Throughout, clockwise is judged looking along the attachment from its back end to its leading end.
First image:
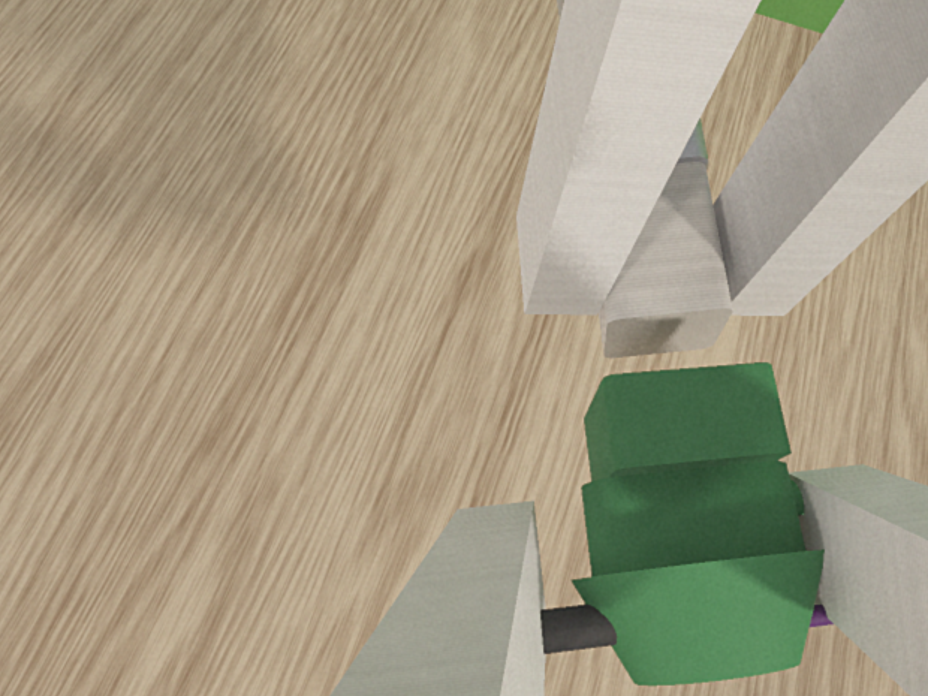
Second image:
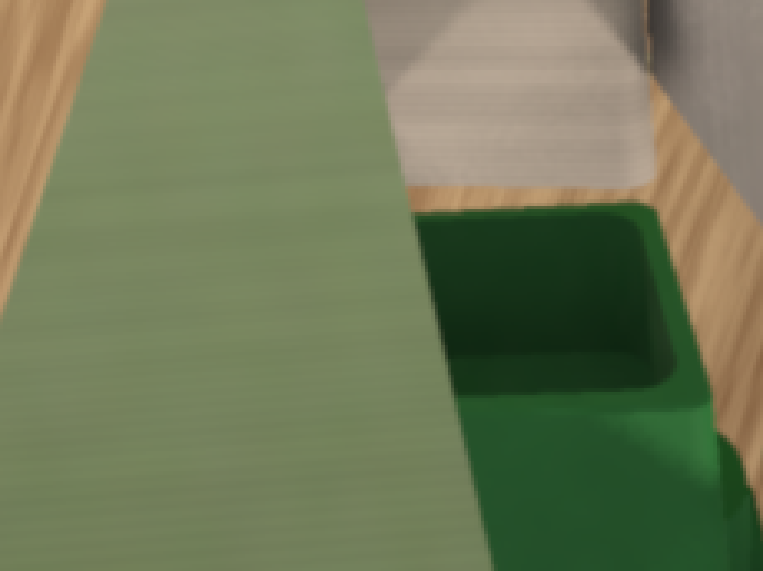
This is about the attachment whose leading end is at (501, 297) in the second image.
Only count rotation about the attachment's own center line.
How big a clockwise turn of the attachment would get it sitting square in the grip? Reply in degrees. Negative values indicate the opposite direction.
-7
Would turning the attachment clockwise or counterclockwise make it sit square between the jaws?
counterclockwise
